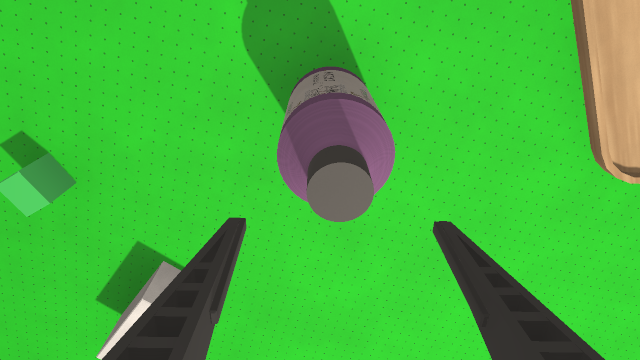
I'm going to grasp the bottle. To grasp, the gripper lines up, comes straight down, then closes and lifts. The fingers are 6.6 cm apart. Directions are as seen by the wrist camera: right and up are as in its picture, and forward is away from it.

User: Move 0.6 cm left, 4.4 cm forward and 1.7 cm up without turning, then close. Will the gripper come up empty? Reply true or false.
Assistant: false

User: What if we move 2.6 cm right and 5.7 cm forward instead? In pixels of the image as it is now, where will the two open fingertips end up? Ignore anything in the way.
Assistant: (320, 210) and (450, 212)

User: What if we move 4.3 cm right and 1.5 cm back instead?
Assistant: (375, 228) and (583, 231)

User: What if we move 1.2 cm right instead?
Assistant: (281, 222) and (467, 226)

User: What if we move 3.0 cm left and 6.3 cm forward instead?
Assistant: (212, 209) and (339, 211)
